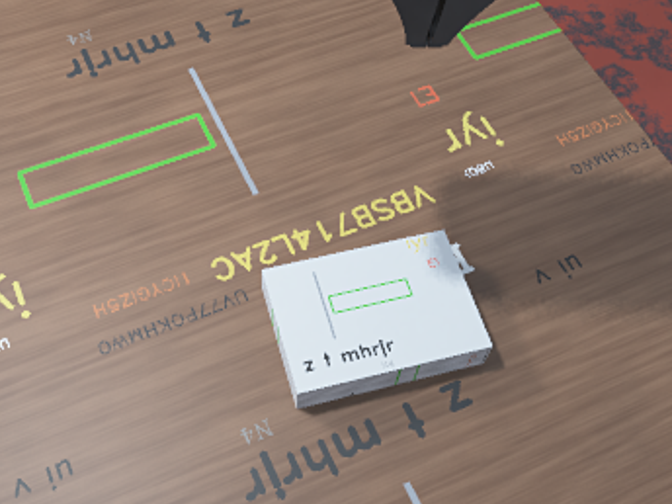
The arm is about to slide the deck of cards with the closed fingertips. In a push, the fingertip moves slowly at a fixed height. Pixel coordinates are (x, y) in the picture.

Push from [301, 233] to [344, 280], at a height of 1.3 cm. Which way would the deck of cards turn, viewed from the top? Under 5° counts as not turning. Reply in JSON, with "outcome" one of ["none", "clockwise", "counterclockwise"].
{"outcome": "none"}
